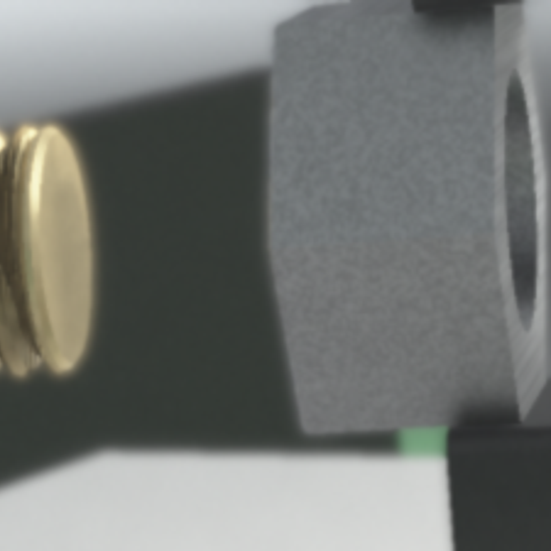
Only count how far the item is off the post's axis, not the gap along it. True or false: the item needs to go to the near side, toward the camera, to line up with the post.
True
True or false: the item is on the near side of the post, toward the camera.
False
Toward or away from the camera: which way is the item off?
Away from the camera
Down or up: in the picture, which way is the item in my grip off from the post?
up
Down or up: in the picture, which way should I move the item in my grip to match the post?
down
